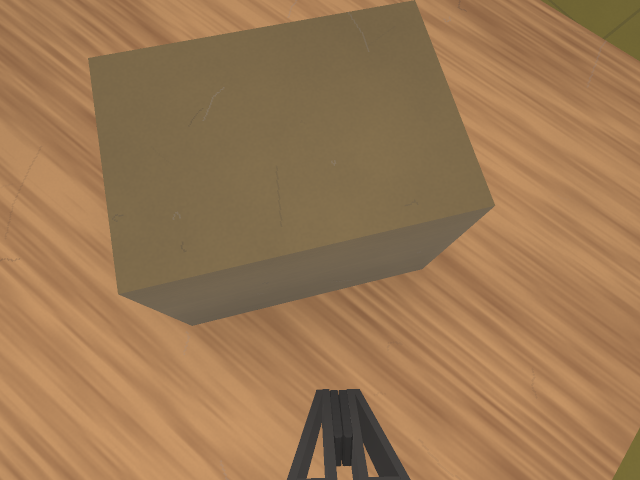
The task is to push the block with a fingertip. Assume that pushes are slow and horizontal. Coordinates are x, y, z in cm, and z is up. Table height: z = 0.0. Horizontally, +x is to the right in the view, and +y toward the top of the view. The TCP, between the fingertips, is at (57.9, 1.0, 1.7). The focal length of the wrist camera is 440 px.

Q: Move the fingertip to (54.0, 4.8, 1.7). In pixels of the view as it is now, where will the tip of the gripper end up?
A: (209, 272)

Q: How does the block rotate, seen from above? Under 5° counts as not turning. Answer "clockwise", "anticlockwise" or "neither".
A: clockwise

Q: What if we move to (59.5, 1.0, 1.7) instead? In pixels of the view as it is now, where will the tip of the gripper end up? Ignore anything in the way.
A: (395, 403)
